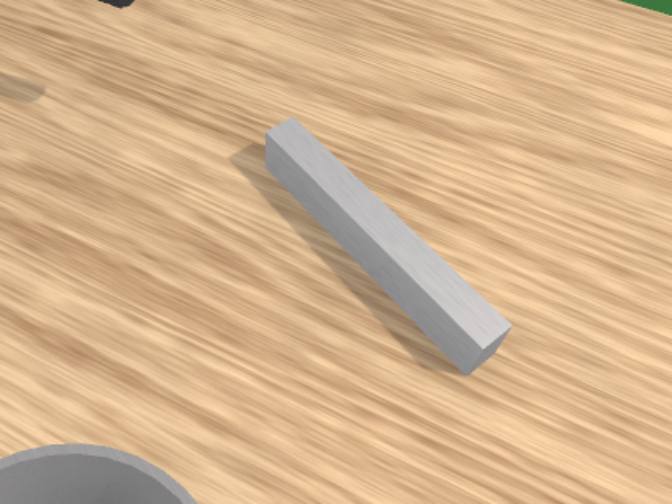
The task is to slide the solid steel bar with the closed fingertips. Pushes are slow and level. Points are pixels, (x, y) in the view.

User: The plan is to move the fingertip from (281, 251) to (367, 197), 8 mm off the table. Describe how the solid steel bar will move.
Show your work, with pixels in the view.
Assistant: In the view, it goes mostly right.
The center of mass is at (372, 236). Projected to the push's height, it's at (371, 242).
The push's line passes above the center of mass.
Pushing right, above the center of mass, turns it clockwise.
Answer: It slides, and turns clockwise by about 25° (seen from above).
